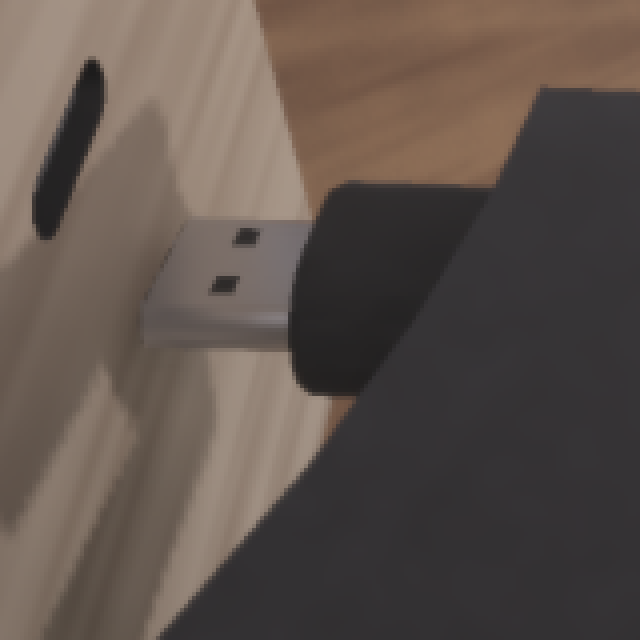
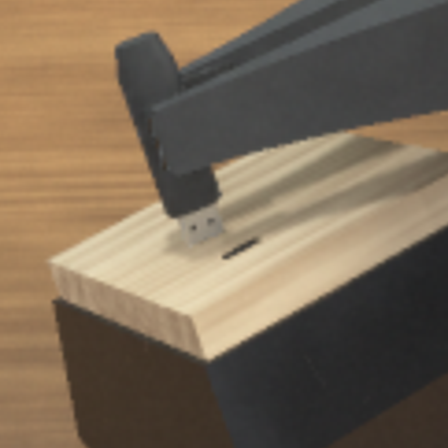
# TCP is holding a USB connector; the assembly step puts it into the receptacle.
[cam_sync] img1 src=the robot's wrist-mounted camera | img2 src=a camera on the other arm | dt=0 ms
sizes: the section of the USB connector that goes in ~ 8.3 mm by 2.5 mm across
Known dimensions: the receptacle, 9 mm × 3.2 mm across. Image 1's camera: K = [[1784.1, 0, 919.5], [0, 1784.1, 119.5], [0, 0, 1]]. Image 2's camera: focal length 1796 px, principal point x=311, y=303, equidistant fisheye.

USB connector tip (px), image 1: x=166, y=279
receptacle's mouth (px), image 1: x=70, y=146
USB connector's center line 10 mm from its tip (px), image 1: x=385, y=287
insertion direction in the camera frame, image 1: [-1.00, -0.04, -0.07]
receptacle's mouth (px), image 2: x=241, y=248
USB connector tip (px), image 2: x=205, y=238
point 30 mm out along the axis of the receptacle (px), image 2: x=192, y=105
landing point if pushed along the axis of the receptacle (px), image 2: x=207, y=242
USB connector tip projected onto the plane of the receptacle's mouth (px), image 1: x=143, y=279
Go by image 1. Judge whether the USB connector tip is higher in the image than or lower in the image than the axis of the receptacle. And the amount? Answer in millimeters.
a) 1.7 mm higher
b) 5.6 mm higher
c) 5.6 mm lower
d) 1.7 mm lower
c
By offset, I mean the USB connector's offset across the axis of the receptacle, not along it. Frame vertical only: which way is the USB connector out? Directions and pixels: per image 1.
Toward the bottom
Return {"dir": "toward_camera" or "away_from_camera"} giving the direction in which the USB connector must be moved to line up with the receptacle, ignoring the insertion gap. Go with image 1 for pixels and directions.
{"dir": "toward_camera"}
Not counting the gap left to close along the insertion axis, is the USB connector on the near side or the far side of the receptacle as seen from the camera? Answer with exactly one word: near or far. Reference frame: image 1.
far
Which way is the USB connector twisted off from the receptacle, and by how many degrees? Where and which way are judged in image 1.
Clockwise, 15°
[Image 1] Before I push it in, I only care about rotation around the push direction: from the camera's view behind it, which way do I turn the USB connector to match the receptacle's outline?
Counterclockwise
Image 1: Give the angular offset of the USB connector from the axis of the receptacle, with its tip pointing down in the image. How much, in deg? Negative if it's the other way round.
0
